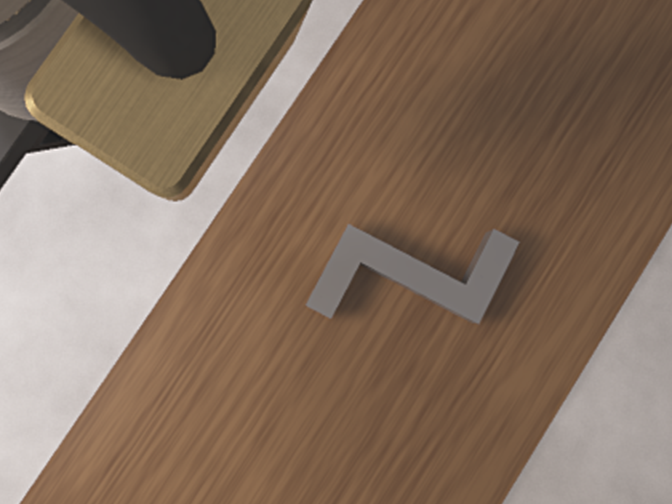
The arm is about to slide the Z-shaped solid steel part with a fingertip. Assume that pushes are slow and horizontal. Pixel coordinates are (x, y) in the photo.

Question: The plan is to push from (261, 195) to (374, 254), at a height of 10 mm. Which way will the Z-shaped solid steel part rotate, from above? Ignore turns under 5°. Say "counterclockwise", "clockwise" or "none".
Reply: none

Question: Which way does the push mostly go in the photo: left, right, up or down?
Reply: right
